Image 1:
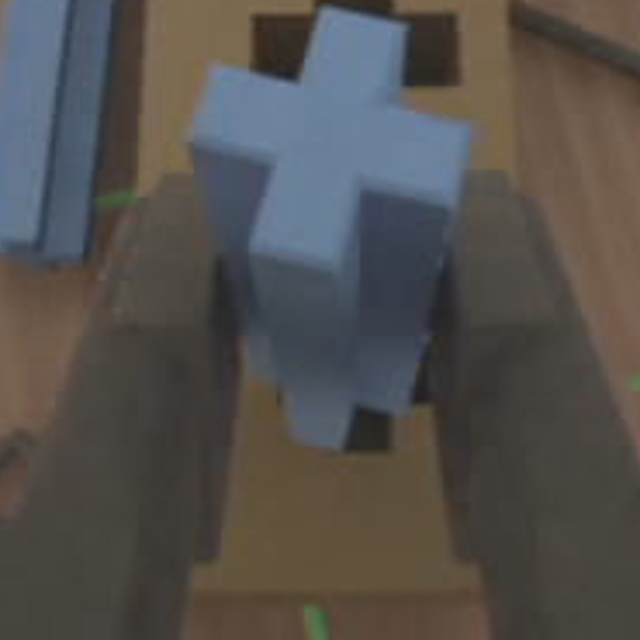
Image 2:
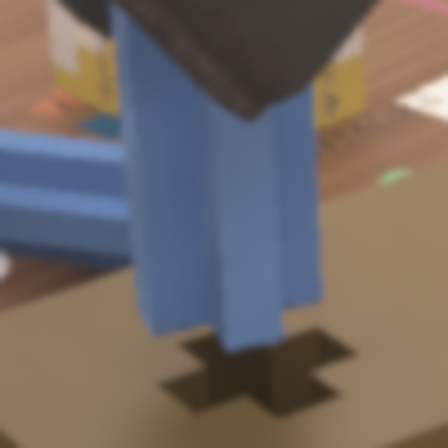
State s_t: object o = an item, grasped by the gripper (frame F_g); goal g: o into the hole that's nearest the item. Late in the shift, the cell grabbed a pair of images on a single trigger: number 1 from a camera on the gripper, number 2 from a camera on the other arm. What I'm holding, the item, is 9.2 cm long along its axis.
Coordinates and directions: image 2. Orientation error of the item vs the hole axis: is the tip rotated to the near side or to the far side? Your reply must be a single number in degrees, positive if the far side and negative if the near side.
0
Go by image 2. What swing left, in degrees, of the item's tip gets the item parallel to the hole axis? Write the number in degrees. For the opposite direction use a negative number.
1
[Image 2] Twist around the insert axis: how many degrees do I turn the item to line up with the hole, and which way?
15°, counterclockwise
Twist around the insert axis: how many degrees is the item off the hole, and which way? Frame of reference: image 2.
15°, clockwise
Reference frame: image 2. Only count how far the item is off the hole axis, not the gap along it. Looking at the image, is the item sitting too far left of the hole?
Yes
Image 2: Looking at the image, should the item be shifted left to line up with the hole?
No
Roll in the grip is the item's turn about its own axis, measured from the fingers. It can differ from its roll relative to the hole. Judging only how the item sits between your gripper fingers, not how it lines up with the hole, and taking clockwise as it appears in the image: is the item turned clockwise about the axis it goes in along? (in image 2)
Yes
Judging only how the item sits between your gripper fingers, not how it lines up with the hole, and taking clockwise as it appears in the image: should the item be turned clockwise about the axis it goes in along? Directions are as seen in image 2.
No
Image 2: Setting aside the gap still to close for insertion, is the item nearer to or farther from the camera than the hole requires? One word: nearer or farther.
farther
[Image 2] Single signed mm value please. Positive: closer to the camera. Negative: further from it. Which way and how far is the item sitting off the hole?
-1.7
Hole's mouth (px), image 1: [359, 374]
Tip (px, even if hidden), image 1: [336, 375]
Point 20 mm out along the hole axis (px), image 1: [361, 342]
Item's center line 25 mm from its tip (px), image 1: [335, 334]
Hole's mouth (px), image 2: [257, 369]
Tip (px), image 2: [229, 310]
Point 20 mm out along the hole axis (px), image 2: [249, 203]
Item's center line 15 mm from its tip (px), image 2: [221, 184]
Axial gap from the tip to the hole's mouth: 6.6 mm
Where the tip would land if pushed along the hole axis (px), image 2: [232, 363]
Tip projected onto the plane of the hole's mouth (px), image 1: [336, 385]
